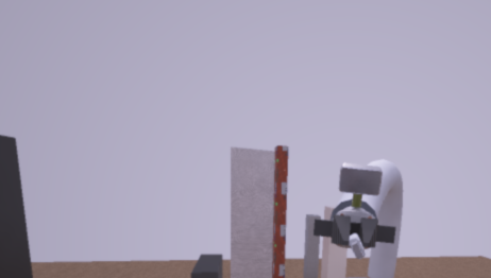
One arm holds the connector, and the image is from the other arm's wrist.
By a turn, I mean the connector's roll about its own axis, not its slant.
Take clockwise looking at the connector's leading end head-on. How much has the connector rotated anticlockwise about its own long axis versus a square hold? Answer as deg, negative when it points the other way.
+32
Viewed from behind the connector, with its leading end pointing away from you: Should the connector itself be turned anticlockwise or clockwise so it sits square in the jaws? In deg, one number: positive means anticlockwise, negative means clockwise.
+32
